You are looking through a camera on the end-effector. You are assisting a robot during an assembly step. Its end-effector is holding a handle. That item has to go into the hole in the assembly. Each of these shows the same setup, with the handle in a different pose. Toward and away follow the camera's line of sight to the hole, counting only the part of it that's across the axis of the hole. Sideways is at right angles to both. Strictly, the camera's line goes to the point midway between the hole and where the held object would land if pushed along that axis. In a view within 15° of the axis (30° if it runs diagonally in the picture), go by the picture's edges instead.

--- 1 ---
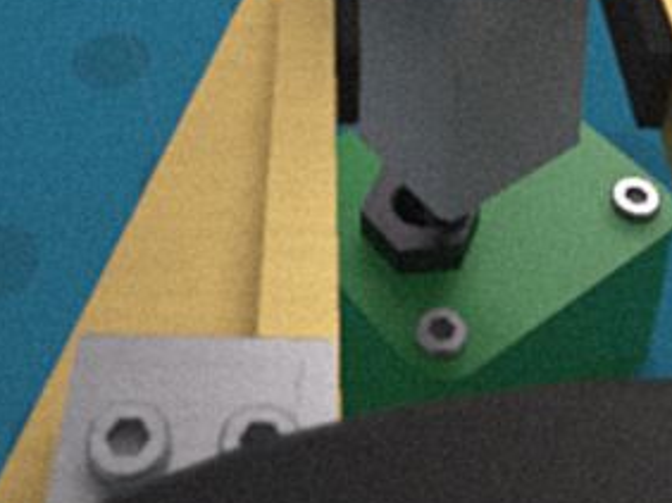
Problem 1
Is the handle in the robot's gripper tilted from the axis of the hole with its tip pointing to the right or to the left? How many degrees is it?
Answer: 1° left

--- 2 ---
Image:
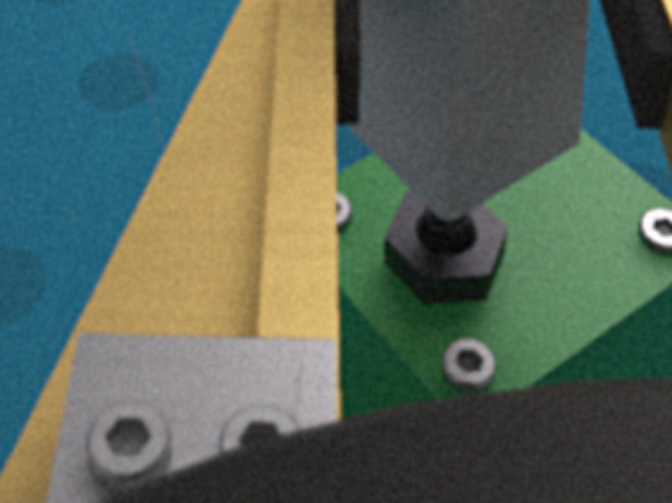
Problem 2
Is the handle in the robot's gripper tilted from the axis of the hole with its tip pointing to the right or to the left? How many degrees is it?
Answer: 0°

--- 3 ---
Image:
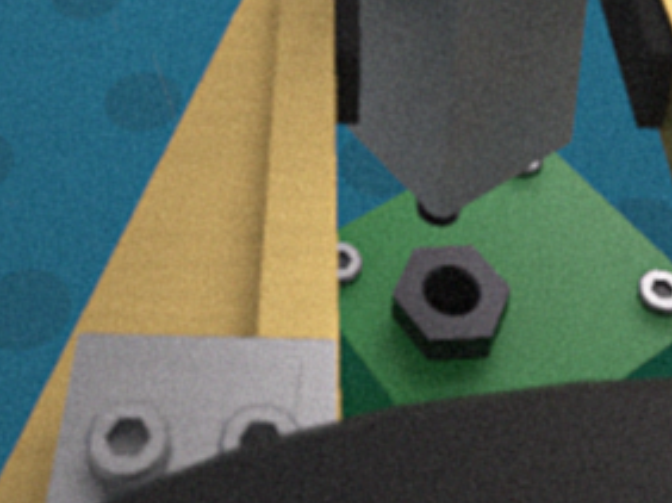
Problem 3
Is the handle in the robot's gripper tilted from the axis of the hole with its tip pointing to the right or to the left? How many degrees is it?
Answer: 1° left

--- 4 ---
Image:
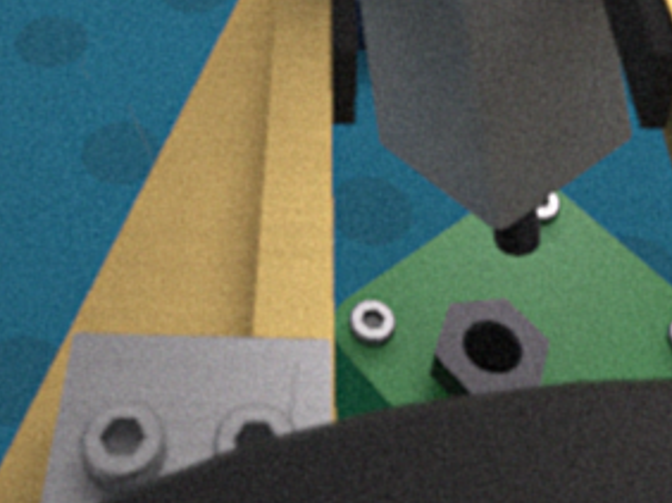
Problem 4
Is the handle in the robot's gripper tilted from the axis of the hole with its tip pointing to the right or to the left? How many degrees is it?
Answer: 16° right

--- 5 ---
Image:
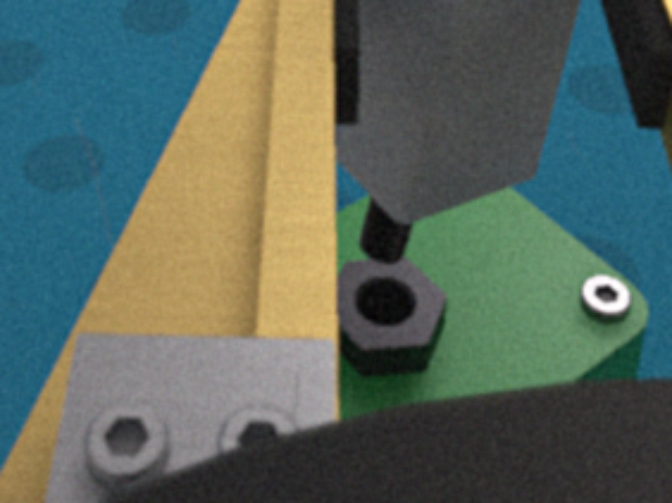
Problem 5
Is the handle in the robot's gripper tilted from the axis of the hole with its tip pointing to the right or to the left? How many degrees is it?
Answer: 11° left
